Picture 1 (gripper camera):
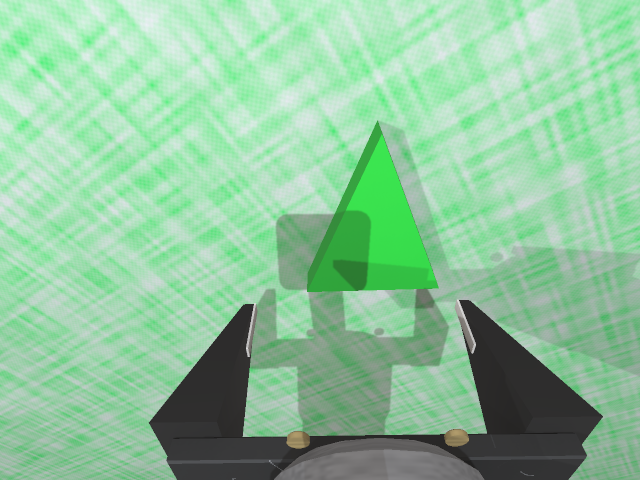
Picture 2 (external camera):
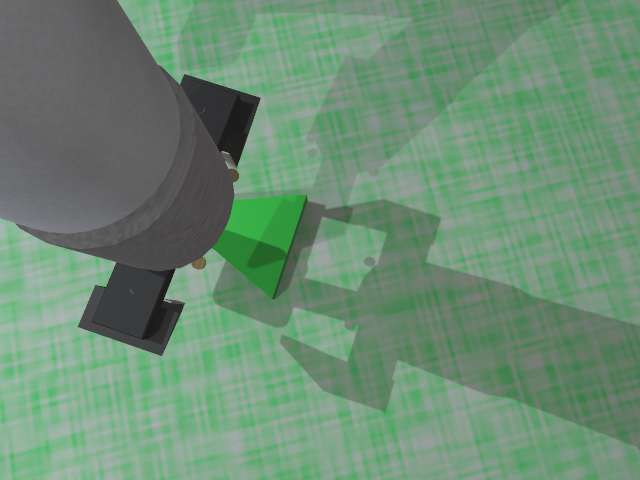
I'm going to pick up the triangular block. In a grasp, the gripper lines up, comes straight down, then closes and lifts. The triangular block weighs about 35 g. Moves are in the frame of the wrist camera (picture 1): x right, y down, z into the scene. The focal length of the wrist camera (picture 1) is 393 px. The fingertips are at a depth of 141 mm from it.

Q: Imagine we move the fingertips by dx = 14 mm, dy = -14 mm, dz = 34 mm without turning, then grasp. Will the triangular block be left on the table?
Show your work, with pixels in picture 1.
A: Open fingertips: (301, 263) and (461, 260)
Their height above the table: 23 mm
Way in: clear.
Between the pads: nothing. They close 8 mm short of it.
Answer: Yes
